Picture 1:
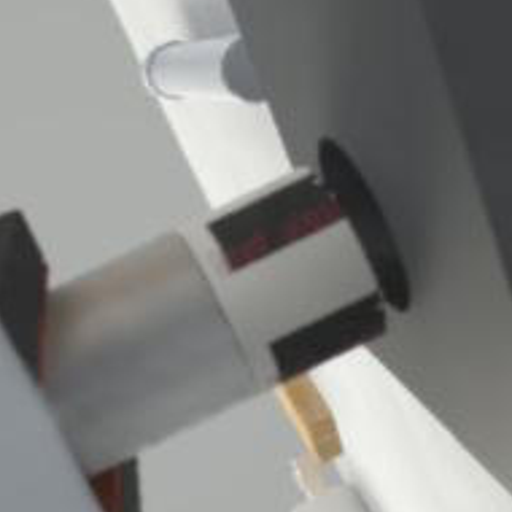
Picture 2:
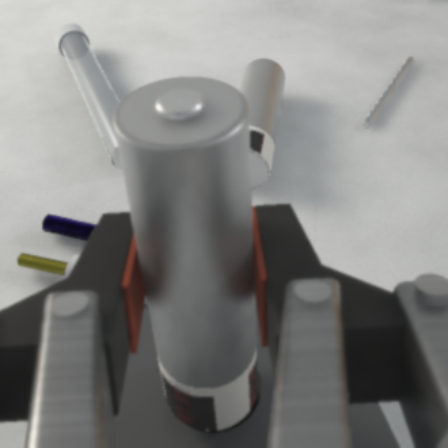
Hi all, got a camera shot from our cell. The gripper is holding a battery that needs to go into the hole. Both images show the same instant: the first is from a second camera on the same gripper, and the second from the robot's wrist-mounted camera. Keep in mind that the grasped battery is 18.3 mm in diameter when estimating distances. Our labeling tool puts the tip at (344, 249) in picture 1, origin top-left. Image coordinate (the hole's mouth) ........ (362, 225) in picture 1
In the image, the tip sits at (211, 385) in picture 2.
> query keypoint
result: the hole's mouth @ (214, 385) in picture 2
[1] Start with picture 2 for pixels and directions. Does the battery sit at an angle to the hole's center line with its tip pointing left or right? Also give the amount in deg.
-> 1 degree right
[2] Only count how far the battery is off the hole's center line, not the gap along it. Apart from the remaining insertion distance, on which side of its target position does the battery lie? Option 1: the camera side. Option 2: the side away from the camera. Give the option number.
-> 1
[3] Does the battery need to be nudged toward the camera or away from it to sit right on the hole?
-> Away from it
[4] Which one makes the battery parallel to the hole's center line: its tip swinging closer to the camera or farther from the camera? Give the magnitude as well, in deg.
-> 0 degrees
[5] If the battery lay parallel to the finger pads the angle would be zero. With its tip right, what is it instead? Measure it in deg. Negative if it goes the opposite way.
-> 1
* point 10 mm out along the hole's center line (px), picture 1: (269, 268)
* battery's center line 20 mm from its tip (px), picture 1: (159, 339)
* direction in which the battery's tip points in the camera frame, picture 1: [0.90, -0.44, -0.04]
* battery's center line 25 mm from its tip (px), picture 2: (202, 302)
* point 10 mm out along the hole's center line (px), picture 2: (212, 355)
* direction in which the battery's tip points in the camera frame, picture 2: [0.06, 0.83, 0.56]
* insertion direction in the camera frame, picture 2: [0.04, 0.83, 0.56]
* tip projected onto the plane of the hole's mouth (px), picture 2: (212, 393)
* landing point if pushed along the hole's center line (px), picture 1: (370, 237)
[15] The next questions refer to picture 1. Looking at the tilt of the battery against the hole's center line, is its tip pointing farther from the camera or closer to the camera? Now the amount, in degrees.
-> 1 degree closer
